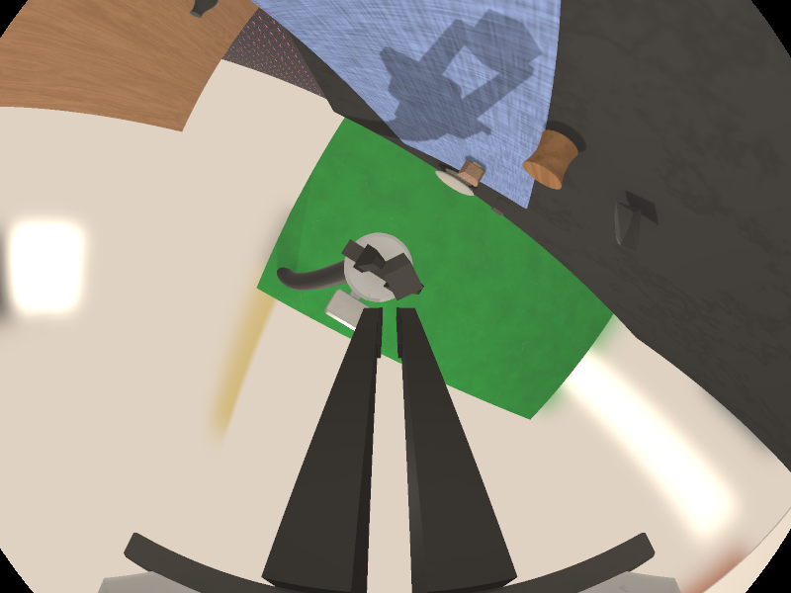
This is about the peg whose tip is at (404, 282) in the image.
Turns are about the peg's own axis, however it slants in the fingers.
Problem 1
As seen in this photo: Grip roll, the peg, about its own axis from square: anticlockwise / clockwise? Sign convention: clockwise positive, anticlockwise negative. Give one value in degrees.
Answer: 30
